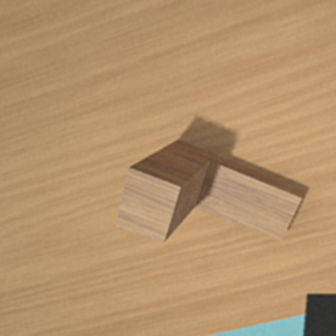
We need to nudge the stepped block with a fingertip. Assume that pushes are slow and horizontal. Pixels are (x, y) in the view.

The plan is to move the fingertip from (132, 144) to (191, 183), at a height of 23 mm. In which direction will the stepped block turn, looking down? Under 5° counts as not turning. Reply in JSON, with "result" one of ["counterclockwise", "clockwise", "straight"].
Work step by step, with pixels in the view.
In the view, it goes mostly right.
The center of mass is at (202, 191).
The push's line passes through the center of mass.
Pushing right, through the center of mass, slides it with almost no turn.
Answer: {"result": "straight"}
